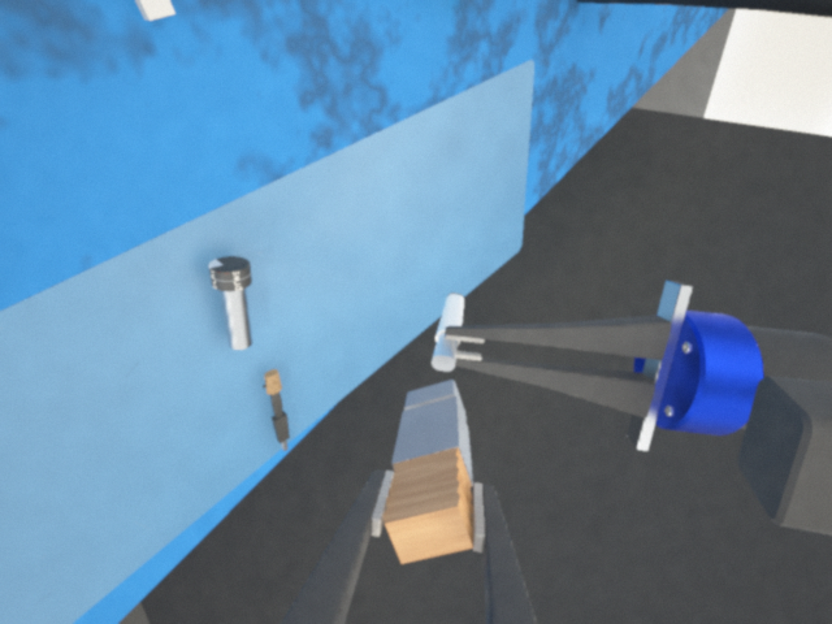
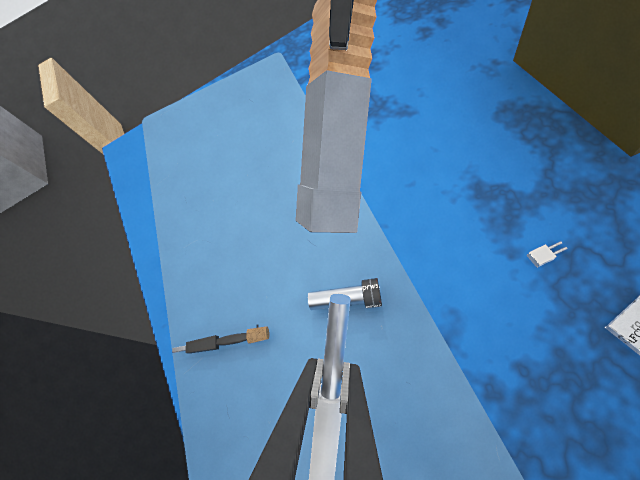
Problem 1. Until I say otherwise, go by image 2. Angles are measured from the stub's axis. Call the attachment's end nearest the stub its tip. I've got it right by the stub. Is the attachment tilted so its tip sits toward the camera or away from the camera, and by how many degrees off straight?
Tip away from the camera, 3°
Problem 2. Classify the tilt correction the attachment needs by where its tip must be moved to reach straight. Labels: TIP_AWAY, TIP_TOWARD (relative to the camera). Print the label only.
TIP_TOWARD
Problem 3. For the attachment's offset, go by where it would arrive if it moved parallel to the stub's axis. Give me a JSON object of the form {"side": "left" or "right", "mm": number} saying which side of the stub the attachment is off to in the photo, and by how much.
{"side": "left", "mm": 8.1}
